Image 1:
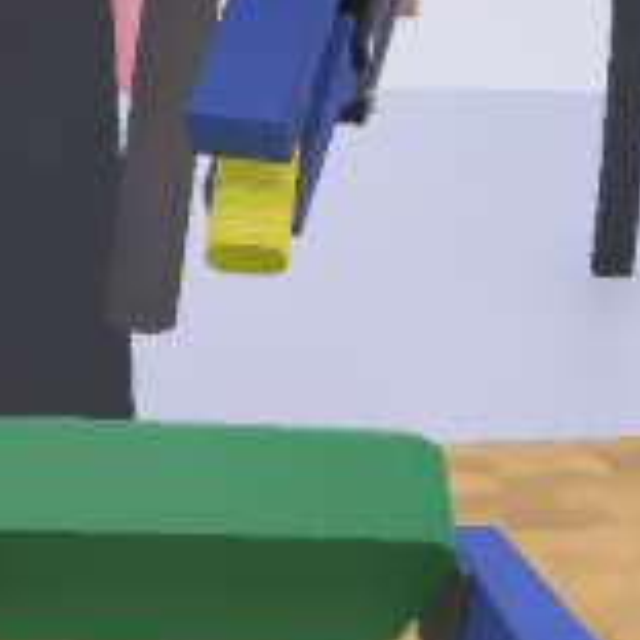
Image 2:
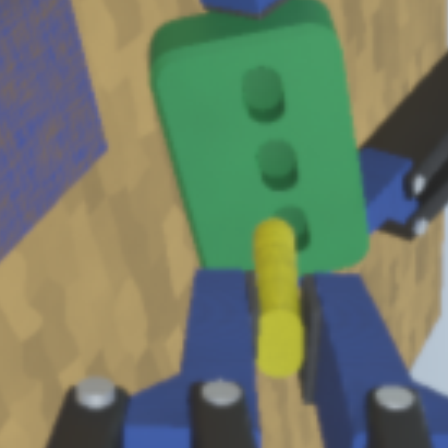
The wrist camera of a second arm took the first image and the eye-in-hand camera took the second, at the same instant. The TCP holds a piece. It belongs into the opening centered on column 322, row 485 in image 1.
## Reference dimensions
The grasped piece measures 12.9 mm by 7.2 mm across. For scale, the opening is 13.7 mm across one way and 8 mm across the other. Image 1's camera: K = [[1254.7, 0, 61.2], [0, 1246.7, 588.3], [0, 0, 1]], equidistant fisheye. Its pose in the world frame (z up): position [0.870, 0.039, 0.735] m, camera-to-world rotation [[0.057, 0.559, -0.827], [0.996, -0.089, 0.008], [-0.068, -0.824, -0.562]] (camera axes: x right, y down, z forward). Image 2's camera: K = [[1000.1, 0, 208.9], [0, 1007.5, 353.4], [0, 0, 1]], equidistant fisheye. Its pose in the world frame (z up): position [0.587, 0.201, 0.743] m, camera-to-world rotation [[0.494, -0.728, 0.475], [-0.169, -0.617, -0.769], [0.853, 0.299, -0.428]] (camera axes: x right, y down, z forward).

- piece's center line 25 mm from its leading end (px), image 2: (278, 330)
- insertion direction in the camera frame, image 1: [-0.02, 0.93, -0.38]
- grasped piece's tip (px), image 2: (273, 250)
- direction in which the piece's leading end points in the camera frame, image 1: [-0.18, 0.90, -0.40]
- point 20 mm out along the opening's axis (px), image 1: (312, 361)
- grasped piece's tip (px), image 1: (245, 259)
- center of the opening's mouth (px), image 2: (263, 96)
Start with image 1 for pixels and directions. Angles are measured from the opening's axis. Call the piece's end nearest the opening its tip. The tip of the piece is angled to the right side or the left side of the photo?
It is angled to the left side.
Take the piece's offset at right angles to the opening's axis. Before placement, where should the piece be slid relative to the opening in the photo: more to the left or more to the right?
It should be slid more to the right.
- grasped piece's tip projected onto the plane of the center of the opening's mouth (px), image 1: (259, 493)
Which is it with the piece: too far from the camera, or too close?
Too far from the camera, 1.3 mm.
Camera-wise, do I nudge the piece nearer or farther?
nearer
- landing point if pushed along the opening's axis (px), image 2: (256, 131)
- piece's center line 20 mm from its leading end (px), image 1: (257, 167)
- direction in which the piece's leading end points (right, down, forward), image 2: [0.02, -0.59, 0.81]
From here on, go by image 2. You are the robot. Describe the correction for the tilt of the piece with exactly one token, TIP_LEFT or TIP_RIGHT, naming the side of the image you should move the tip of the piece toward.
TIP_LEFT
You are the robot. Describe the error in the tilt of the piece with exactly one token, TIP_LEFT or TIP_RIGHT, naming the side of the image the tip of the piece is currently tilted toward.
TIP_RIGHT
